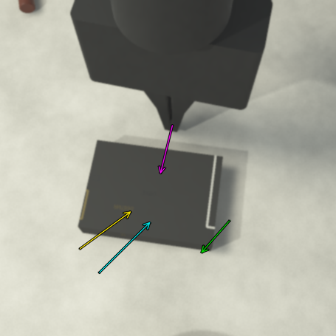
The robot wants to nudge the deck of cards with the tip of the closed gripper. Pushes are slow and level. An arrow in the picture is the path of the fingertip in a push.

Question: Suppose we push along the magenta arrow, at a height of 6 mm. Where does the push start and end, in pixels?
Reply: From (172, 125) to (160, 172)

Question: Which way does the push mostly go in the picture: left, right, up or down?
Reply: down

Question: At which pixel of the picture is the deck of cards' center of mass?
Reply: (152, 194)

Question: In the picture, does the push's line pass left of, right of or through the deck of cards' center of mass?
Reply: Through it

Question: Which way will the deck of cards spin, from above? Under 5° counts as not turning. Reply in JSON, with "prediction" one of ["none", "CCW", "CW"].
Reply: {"prediction": "none"}
